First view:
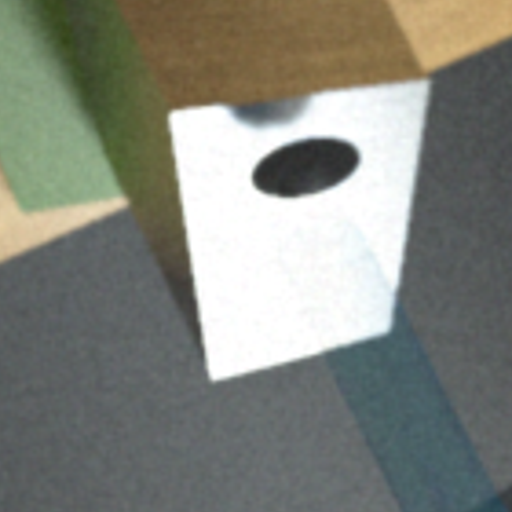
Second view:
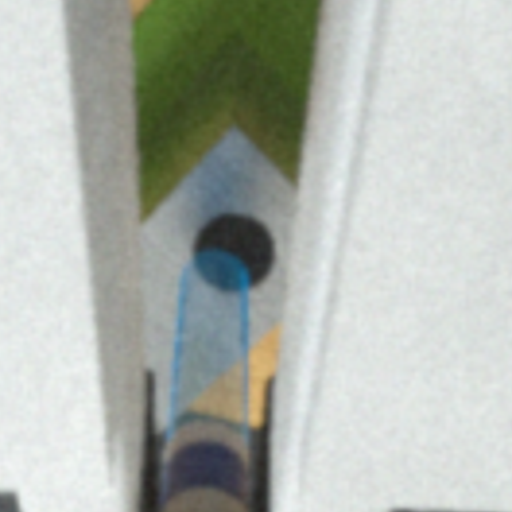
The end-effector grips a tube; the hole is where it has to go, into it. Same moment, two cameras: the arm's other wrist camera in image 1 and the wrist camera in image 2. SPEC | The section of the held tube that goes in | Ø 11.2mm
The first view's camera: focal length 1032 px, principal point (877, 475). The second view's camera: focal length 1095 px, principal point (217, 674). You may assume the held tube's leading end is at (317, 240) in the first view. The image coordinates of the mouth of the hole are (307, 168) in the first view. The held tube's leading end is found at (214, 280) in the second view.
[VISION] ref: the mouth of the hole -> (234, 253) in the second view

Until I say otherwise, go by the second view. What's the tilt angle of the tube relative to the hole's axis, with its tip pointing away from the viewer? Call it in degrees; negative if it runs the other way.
0.0
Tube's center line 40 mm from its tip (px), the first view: (450, 502)
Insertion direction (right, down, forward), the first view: [-0.48, -0.87, 0.09]
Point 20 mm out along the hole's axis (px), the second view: (233, 313)
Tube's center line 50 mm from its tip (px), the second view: (206, 461)
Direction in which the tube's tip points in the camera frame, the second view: [0.02, -0.74, 0.68]
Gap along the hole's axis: 9.4 mm
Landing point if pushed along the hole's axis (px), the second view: (215, 253)
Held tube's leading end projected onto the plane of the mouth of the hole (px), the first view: (287, 181)
